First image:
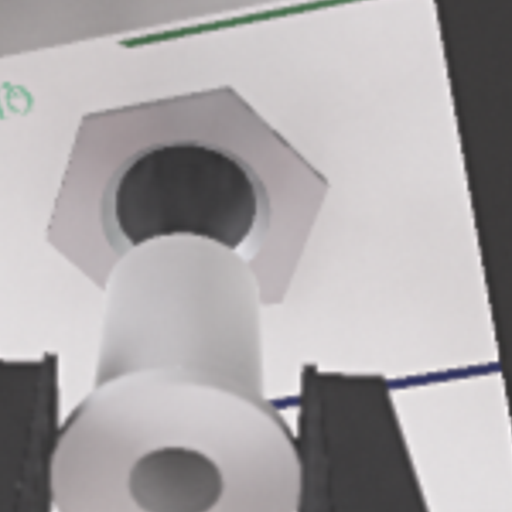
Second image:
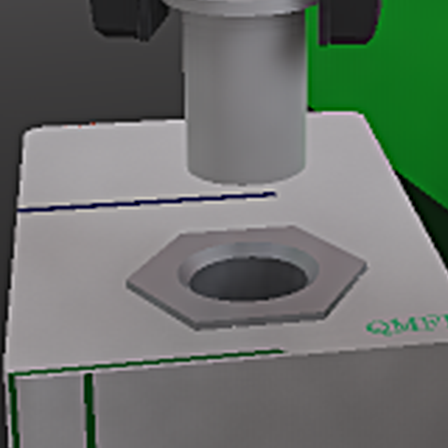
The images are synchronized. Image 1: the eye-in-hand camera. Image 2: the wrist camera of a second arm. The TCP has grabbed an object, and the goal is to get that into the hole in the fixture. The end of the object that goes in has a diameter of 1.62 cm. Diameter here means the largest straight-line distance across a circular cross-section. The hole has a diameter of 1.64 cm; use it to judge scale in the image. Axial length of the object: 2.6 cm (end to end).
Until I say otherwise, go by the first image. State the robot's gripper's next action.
It's lined up and straight, so guide it straight in.
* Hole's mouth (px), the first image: (185, 214)
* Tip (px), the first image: (182, 299)
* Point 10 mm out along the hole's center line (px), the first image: (183, 265)
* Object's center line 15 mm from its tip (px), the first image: (178, 397)
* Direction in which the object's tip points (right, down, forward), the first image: [0.03, -0.39, 0.92]
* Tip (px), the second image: (246, 163)
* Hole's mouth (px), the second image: (248, 270)
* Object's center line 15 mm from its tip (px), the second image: (245, 58)
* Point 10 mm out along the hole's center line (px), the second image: (247, 203)
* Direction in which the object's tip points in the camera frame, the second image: [-0.02, 0.96, 0.28]
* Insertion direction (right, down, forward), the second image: [-0.02, 0.96, 0.28]
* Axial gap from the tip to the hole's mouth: 1.60 cm
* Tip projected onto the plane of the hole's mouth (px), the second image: (248, 270)
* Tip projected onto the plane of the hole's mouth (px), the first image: (185, 213)
